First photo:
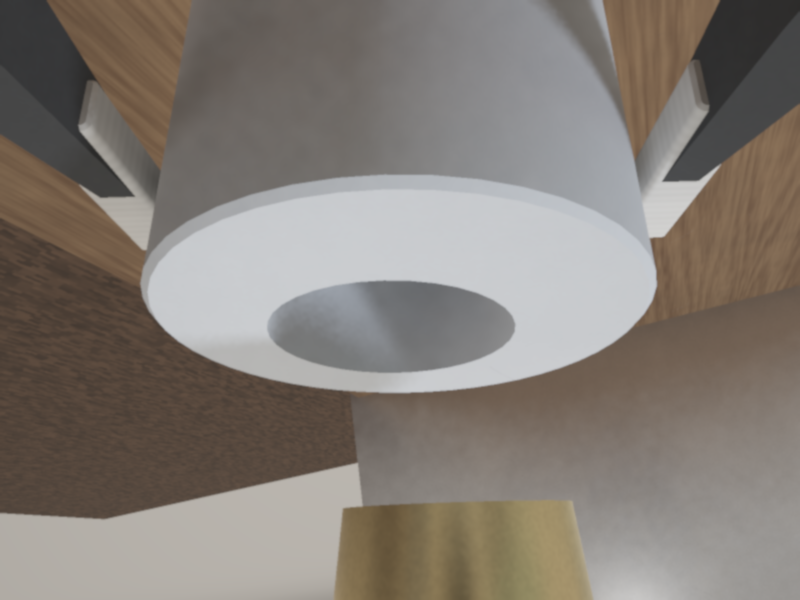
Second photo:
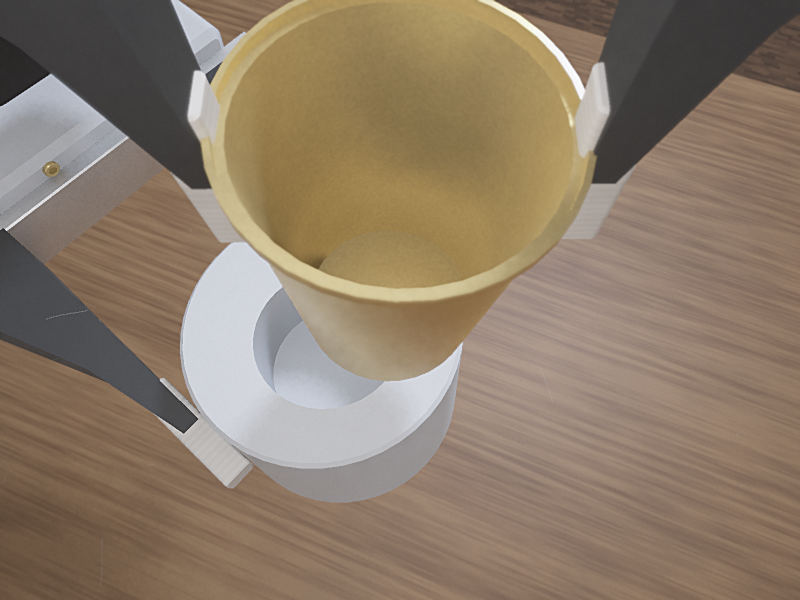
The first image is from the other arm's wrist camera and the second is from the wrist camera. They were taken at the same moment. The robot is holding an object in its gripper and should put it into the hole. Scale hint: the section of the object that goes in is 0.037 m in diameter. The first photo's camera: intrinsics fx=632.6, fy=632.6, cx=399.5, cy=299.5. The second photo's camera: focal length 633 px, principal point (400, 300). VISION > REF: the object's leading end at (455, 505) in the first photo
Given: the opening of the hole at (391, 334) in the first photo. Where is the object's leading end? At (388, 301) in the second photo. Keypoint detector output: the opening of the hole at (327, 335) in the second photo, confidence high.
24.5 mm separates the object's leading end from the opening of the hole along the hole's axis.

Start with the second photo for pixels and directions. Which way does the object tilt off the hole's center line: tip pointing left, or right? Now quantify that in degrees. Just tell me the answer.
Left, 4°
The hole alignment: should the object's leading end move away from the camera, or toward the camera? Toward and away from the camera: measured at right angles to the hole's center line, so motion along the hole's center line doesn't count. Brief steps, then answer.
The second photo: tip at (388, 301), hole at (327, 335)
The first photo: tip at (455, 505), hole at (391, 334)
Let g be the gap along the axis, d the offset away from the second photo's camera, and s the offset to the right in the second photo
s ≈ 16.2 mm
In the second photo it looks 2.6 mm out along the axis: 0.41 g + 0.91 d - 0.11 s = 2.6
In the first photo it looks 27.9 mm out along the axis: 0.93 g - 0.31 d + 0.19 s = 27.9
Solving: g = 24.6 mm, d = -6.3 mm
Final answer: Away
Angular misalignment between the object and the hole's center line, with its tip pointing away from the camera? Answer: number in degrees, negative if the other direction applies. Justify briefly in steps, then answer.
Tip at (388, 301)
50 mm back along its center line: (397, 170)
If it were straight, that would be at (371, 157)
The difference has a component of 17.6 px toward the camera
At about 5.35 px/mm, that's 17.6 / 5.35 = 3.3 mm
Its back end leans asin(3.3 / 50) = 4° that way, so its tip points away from the camera
Final answer: 4
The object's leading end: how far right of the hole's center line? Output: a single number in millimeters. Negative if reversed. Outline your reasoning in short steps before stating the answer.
Tip at (388, 301), hole at (327, 335)
Gap along the axis ≈ 24.5 mm
Pushed straight in, it lands at (393, 342)
Its miss has a component of 62.6 px right
Scale that way ≈ 3.87 px/mm
Offset = 62.6 / 3.87 = 16.2 mm
Final answer: 16.2
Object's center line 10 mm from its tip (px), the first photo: (459, 571)
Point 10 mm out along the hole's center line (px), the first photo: (391, 395)
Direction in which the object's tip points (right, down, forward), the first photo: [-0.03, -0.94, 0.33]
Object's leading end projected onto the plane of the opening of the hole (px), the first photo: (449, 362)
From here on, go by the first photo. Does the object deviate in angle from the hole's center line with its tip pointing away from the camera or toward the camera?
Toward
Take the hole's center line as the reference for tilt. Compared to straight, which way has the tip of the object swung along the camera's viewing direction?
Toward the camera
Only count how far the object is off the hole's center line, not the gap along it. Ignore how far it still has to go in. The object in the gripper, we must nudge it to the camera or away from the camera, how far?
To the camera, 14.4 mm.
